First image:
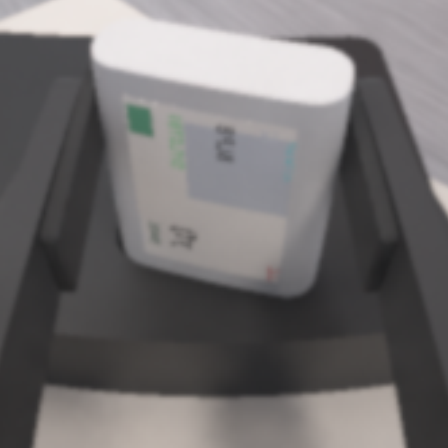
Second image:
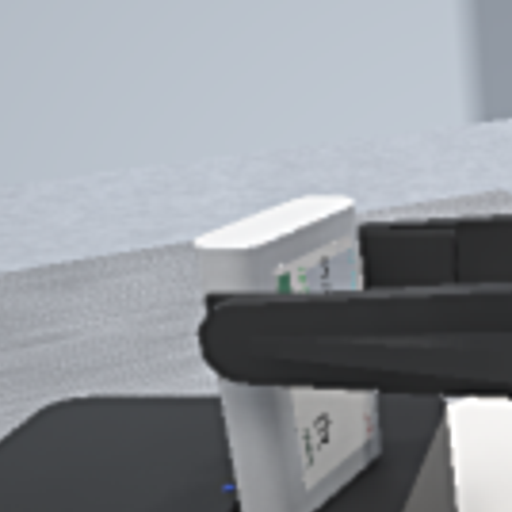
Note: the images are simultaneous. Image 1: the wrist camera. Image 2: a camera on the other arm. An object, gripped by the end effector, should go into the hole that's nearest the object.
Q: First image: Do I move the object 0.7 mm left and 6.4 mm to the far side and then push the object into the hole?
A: No. Roll the object 16° counterclockwise, as seen from its tail end. Then make that move, and slide it straight in.
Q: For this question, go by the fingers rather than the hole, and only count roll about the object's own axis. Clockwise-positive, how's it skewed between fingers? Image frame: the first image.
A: +16°
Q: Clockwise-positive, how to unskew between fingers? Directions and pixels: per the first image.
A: -16°
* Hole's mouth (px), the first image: [215, 233]
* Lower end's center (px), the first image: [219, 256]
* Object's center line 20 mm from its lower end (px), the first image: [219, 194]
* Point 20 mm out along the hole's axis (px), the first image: [214, 169]
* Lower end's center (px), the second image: [316, 481]
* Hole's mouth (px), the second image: [282, 488]
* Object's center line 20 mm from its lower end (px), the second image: [302, 383]
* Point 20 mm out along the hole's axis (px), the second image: [265, 390]
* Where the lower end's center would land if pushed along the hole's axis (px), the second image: [317, 486]
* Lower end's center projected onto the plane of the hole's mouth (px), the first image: [219, 259]
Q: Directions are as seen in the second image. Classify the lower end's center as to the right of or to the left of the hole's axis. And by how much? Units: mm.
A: 6.3 mm right
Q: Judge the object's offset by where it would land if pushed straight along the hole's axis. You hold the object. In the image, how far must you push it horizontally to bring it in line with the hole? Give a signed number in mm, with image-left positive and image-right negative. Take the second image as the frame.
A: +6.3 mm
